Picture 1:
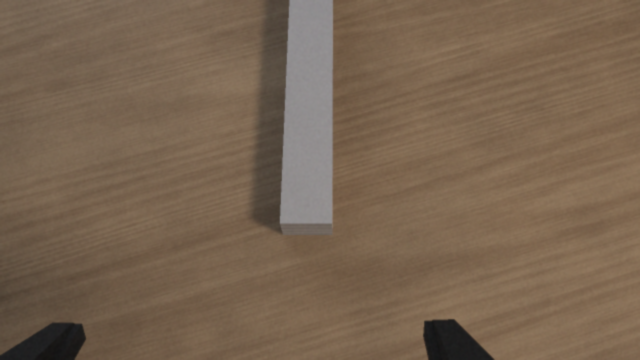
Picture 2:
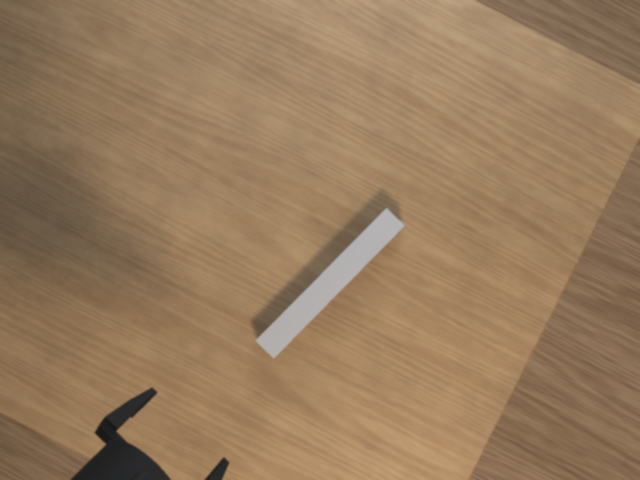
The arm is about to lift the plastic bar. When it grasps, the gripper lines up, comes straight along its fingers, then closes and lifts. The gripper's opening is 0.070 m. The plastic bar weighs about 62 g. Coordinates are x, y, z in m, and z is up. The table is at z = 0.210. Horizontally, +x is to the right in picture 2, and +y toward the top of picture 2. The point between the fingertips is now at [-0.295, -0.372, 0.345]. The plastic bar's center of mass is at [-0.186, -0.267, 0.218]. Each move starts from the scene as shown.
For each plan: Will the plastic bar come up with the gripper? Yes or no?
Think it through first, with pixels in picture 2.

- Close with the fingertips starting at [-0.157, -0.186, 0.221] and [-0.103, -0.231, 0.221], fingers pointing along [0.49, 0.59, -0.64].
Open fingertips: [361, 197] and [418, 245]
Their height above the table: 0.011 m
Way in: clear.
The fingers overlap it by 0.011 m from their tips.
Width at the pads: 0.024 m
Once gripped, the pads press on it about 5° from head-on.
Weight: about 62 g
Center of mass: [330, 282]
The pads can hold that.
Answer: Yes

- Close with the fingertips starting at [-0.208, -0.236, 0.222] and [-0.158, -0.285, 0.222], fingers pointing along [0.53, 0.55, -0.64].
Open fingertips: [307, 250] and [360, 302]
Their height above the table: 0.012 m
Way in: clear.
The fingers overlap it by 0.010 m from their tips.
Width at the pads: 0.023 m
Once gripped, the pads press on it head-on.
Weight: about 62 g
Center of mass: [330, 282]
The pads can hold that.
Answer: Yes

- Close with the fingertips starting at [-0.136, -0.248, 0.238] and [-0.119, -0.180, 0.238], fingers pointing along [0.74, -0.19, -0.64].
Open fingertips: [385, 262] and [404, 189]
Their height above the table: 0.028 m
Way in: clear.
Between the pads: nothing. They close 0.013 m to the side of it.
Answer: No
